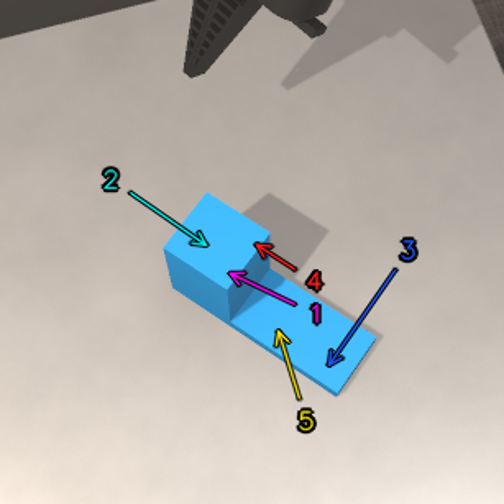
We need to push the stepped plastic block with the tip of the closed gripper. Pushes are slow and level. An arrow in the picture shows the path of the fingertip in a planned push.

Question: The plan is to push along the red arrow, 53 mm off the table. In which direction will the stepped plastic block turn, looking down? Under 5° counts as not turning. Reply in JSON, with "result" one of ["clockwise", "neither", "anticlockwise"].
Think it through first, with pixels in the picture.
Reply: The push goes from [294, 269] to [256, 244].
In the picture, it goes mostly left.
The center of mass is at [236, 276]. Projected to the push's height, it's at [235, 263].
The push's line passes above the center of mass.
Pushing left, above the center of mass, turns it counterclockwise.
Answer: {"result": "anticlockwise"}
